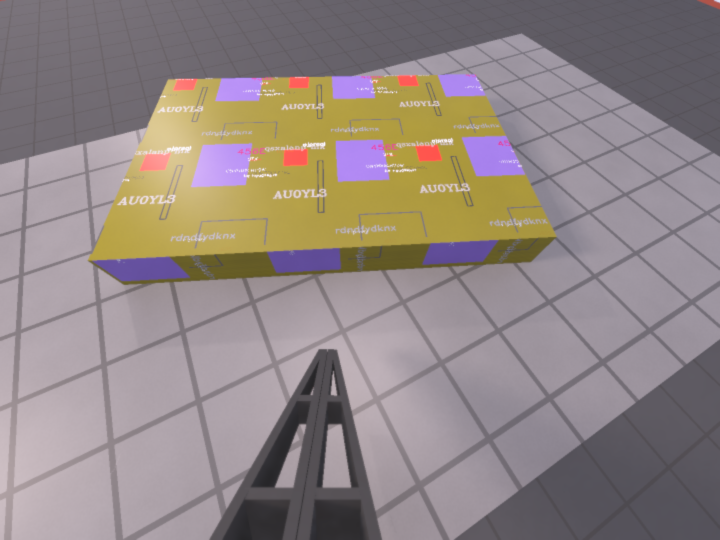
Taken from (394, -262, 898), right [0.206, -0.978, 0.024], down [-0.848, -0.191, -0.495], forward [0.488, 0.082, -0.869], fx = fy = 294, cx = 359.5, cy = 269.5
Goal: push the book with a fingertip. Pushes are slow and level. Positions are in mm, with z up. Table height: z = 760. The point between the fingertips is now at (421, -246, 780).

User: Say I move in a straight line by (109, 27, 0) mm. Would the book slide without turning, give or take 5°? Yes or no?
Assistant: Yes
